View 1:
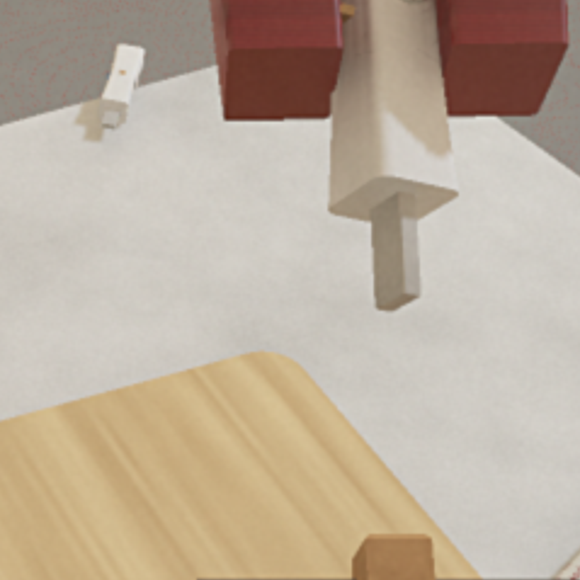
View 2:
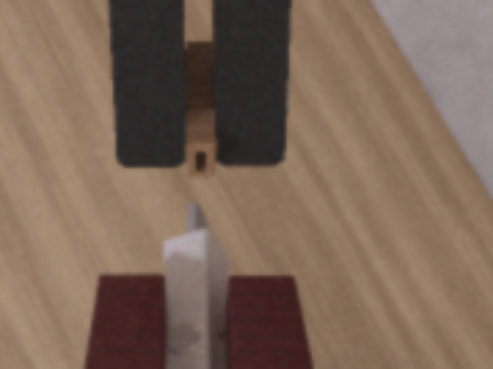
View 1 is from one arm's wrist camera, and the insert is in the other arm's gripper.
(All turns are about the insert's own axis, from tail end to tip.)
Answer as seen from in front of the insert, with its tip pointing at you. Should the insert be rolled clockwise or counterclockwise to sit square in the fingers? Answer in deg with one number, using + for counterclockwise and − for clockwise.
27

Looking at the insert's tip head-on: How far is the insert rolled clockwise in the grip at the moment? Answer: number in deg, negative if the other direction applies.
27

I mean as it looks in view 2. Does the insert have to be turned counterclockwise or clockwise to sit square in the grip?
clockwise

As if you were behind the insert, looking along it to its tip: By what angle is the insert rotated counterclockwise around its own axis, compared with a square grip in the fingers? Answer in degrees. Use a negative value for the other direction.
27
